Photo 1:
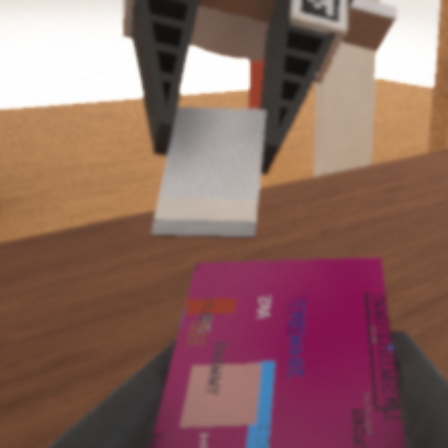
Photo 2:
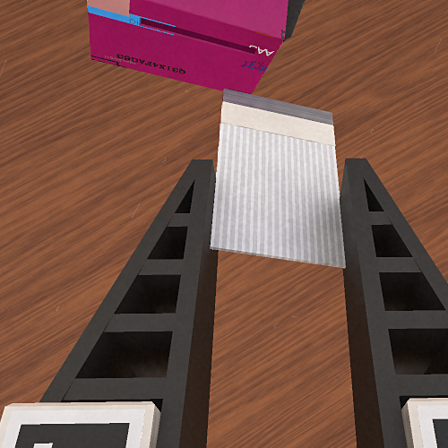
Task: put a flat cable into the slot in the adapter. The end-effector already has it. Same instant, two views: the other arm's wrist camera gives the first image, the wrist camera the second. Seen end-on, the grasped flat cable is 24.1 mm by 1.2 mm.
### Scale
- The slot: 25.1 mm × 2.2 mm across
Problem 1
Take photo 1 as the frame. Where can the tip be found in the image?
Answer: (203, 236)
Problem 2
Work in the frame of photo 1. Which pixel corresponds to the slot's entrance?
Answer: (277, 284)
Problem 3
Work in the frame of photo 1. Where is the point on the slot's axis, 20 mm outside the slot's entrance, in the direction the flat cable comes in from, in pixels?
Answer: (282, 226)
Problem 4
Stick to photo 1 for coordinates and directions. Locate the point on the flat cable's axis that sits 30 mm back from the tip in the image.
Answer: (218, 135)
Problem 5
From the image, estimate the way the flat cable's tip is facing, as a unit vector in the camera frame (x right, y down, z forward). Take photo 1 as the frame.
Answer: [0.00, 0.83, -0.56]
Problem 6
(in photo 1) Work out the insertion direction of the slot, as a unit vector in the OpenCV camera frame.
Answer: [0.04, 0.56, -0.83]
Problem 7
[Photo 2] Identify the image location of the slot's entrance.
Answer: (200, 37)
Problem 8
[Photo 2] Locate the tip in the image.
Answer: (278, 102)
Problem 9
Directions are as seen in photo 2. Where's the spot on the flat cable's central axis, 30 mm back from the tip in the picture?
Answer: (279, 215)
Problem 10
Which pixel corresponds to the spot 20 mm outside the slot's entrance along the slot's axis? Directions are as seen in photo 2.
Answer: (188, 122)
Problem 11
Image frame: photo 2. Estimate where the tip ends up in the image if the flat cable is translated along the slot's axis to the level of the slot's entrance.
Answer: (283, 50)
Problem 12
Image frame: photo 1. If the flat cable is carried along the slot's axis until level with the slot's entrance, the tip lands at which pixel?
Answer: (193, 275)
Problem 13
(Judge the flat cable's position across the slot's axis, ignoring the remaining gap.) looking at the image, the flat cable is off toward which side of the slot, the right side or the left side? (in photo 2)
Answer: the right side
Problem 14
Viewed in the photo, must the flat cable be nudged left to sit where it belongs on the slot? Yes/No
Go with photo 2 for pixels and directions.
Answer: Yes
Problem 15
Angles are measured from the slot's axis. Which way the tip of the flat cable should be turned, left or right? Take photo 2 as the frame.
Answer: It should be turned to the right.
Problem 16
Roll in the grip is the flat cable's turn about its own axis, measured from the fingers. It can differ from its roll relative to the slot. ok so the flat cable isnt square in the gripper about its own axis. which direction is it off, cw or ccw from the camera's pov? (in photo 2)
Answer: cw
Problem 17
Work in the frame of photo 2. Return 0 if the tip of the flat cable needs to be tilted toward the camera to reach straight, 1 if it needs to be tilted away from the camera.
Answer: 0
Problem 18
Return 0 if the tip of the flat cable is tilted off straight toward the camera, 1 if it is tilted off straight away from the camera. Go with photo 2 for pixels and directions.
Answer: 1
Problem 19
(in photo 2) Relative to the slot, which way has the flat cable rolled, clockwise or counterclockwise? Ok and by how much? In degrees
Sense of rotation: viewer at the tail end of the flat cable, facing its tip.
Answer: counterclockwise, 3°
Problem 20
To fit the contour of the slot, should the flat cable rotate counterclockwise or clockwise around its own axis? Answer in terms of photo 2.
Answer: clockwise
